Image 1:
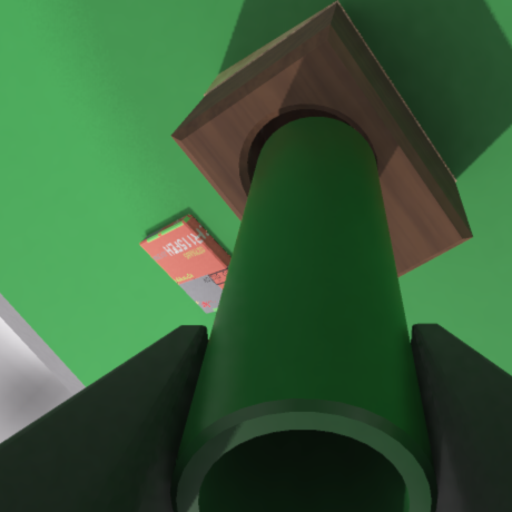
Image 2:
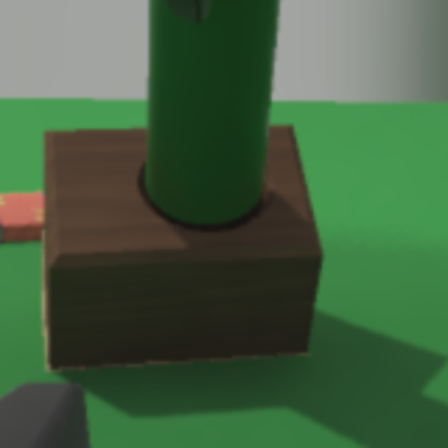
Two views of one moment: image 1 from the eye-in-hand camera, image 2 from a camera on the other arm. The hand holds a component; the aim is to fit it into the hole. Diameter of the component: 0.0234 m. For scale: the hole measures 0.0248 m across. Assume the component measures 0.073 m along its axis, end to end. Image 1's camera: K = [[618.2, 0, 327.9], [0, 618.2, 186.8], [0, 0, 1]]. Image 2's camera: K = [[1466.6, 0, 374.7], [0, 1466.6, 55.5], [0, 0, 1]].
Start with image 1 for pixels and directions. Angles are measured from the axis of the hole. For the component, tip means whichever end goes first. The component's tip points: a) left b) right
a
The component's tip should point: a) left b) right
b
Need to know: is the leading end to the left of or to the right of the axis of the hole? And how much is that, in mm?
2 mm right
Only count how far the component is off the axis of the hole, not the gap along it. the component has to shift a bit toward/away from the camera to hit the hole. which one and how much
away, 1 mm
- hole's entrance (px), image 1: (308, 171)
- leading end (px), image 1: (316, 174)
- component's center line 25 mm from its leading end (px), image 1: (314, 237)
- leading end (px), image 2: (205, 180)
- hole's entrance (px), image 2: (206, 182)
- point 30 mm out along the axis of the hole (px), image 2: (217, 67)
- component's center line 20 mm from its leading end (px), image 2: (209, 107)
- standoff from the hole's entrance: 2 mm
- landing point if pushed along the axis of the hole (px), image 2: (204, 189)
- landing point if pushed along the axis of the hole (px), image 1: (317, 169)
